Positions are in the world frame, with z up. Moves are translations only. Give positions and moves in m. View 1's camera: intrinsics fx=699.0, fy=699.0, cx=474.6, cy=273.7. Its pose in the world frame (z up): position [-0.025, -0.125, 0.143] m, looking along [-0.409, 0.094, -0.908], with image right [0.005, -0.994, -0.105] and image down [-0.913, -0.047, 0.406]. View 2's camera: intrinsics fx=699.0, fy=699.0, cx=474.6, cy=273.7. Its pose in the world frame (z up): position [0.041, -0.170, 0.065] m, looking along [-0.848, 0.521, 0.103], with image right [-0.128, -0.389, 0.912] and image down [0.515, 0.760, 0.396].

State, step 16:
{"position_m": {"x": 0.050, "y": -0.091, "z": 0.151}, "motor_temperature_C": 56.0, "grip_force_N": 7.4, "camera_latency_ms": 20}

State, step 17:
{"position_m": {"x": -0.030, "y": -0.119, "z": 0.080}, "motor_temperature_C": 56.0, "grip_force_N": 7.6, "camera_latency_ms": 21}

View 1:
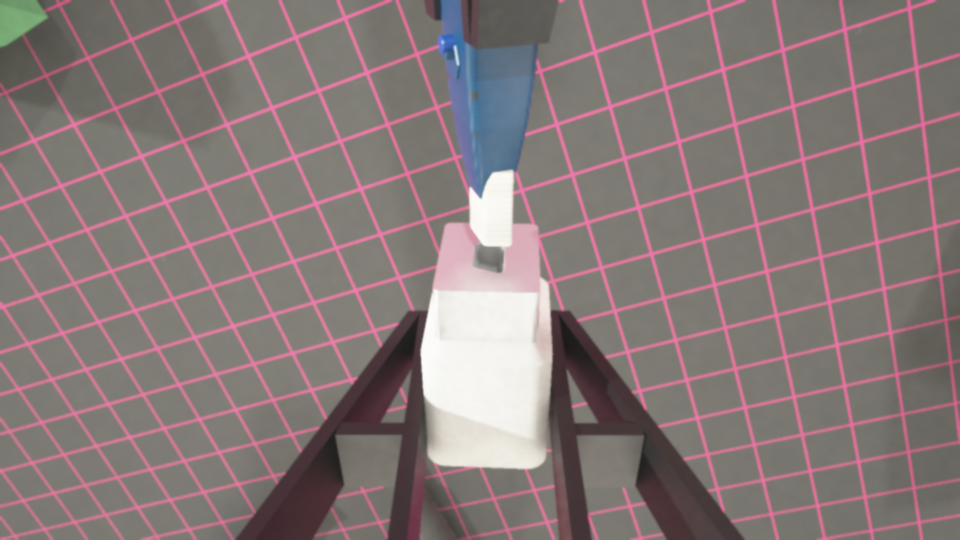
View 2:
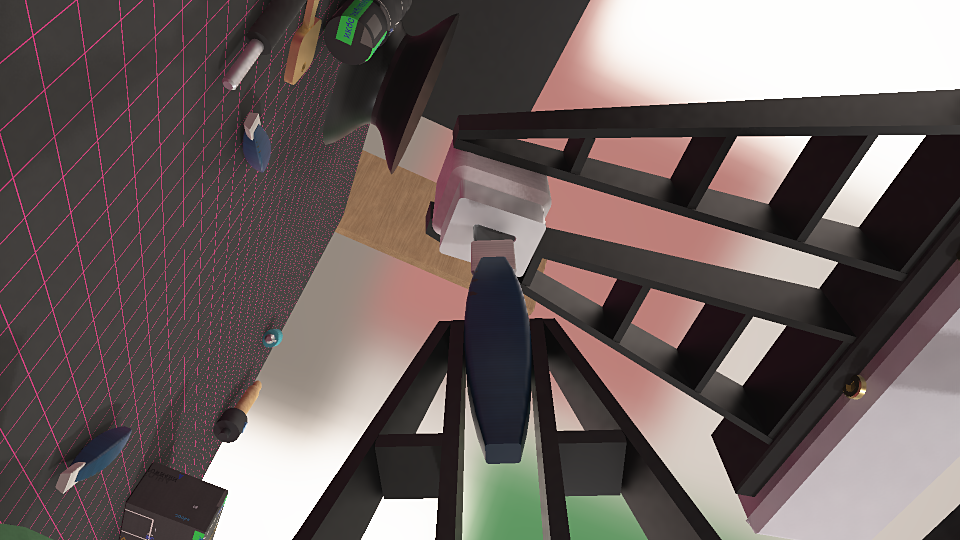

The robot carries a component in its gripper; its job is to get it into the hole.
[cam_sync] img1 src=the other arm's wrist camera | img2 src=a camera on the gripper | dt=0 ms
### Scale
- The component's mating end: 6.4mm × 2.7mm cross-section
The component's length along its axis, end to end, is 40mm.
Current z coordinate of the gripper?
0.080
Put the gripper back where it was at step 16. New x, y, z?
{"x": 0.050, "y": -0.091, "z": 0.151}
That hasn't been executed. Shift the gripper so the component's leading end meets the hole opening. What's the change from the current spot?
{"x": -0.002, "y": 0.000, "z": 0.000}
